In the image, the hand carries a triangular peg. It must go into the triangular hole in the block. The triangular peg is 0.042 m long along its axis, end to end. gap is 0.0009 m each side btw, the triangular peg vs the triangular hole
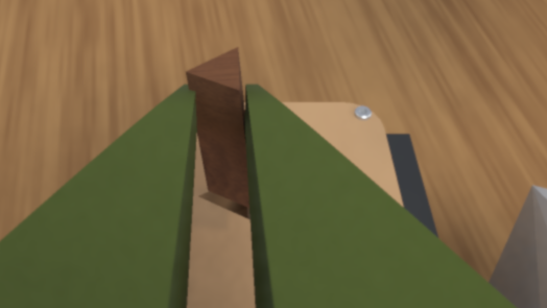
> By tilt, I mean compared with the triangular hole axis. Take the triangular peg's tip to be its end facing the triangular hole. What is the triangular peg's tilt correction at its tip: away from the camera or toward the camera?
The tip needs 5° toward the camera.
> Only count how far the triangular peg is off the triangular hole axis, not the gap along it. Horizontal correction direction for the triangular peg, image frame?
left
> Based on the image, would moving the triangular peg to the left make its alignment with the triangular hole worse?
No
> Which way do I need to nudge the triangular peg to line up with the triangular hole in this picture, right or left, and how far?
Left, 1.3 mm
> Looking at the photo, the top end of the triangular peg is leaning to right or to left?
left
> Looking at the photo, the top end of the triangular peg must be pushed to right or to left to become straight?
right
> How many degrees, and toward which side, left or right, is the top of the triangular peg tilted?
5 degrees, left
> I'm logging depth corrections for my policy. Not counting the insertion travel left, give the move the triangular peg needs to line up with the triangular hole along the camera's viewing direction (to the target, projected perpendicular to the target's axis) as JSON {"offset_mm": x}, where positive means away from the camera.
{"offset_mm": 5.8}
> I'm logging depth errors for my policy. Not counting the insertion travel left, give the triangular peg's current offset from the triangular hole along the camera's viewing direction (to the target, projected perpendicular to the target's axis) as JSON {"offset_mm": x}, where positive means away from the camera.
{"offset_mm": -5.8}
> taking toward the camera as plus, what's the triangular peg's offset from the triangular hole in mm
+5.8 mm
